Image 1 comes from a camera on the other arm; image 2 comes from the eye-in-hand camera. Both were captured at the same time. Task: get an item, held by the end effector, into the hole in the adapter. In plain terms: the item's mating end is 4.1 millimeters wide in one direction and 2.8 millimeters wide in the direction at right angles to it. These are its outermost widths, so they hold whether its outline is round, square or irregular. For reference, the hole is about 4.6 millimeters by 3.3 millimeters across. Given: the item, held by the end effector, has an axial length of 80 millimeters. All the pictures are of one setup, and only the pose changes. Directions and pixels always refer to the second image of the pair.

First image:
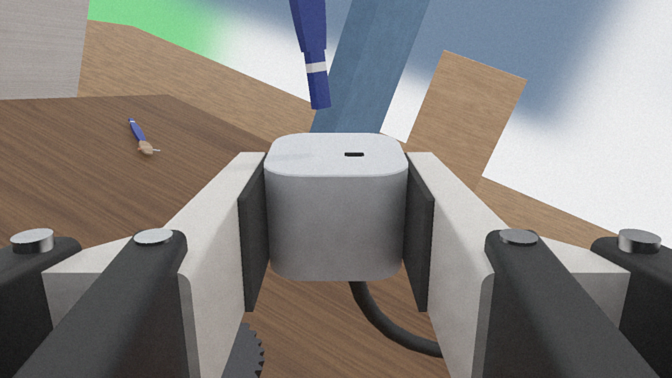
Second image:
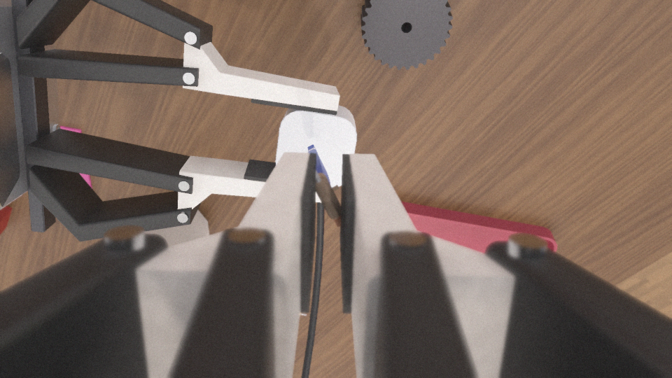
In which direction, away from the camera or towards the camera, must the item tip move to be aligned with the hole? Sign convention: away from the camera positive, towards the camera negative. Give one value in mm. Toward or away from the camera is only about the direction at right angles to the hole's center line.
7.5
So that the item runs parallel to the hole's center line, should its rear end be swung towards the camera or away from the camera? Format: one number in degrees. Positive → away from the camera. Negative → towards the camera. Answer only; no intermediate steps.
7
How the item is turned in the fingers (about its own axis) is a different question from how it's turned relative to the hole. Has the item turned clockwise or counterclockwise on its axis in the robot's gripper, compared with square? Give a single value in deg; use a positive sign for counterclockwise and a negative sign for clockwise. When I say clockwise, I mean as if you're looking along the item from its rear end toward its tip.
27
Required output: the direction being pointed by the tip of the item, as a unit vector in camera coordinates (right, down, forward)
[-0.10, -0.25, 0.96]

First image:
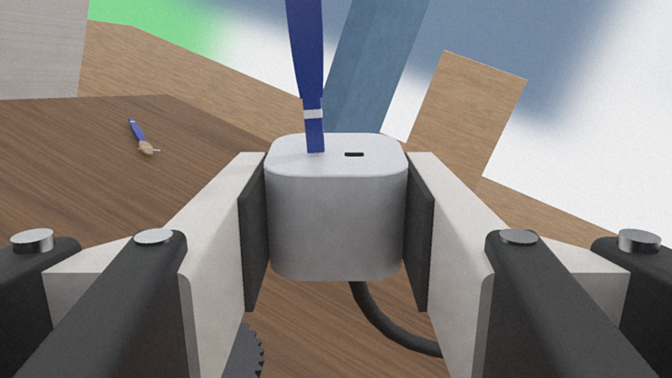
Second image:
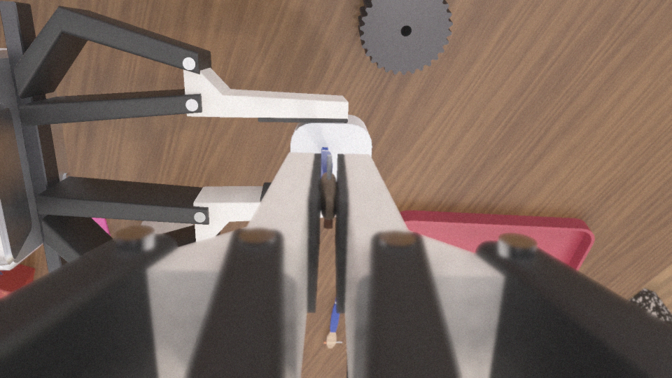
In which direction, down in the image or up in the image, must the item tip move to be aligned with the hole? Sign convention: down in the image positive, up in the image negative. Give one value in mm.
8.7
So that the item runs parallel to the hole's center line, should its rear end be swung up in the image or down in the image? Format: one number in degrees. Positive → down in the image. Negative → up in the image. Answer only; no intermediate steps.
4
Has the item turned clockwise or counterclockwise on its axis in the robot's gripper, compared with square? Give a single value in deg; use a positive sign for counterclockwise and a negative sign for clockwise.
0
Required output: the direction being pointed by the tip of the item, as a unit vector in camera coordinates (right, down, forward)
[-0.04, -0.24, 0.97]

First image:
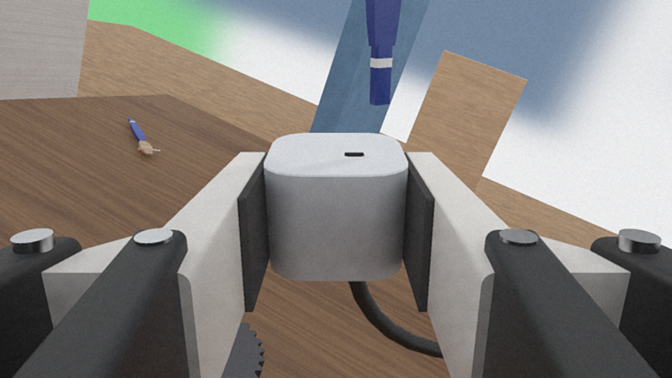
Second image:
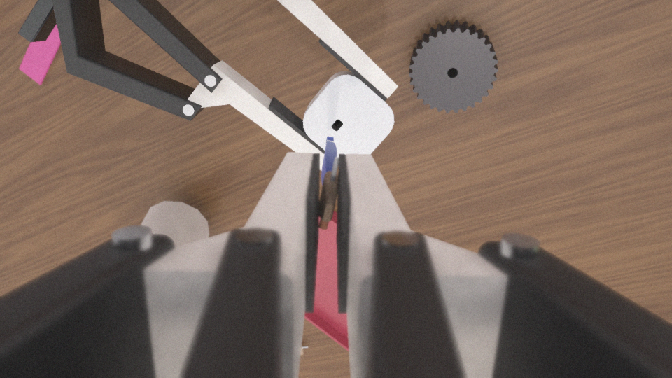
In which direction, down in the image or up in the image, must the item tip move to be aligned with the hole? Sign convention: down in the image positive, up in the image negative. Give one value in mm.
-4.5
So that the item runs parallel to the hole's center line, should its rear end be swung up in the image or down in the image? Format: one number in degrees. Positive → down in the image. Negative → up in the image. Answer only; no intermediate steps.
0
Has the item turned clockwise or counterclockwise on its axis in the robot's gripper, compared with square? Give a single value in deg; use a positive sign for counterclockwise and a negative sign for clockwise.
-10
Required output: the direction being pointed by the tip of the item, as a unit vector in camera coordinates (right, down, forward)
[-0.01, -0.30, 0.95]

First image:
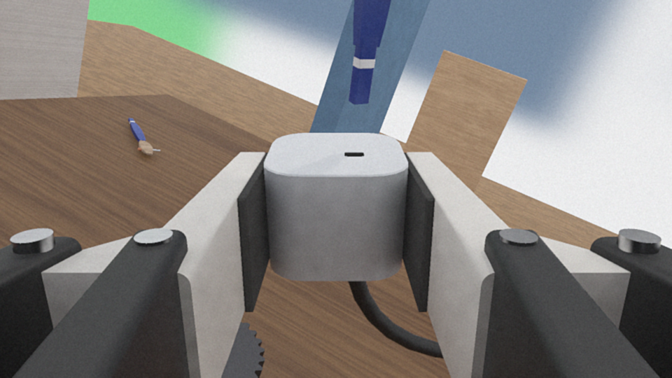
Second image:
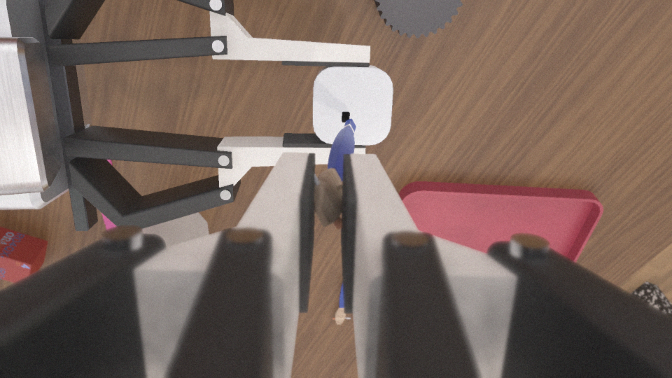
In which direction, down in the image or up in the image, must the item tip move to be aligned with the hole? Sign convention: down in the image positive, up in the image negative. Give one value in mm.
-0.9
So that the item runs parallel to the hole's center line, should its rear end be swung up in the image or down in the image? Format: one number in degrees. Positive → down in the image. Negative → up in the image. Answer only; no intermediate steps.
-6
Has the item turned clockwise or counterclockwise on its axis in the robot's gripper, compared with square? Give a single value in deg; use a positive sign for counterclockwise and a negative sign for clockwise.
30
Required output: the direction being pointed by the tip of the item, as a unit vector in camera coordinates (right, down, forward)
[0.11, -0.40, 0.91]
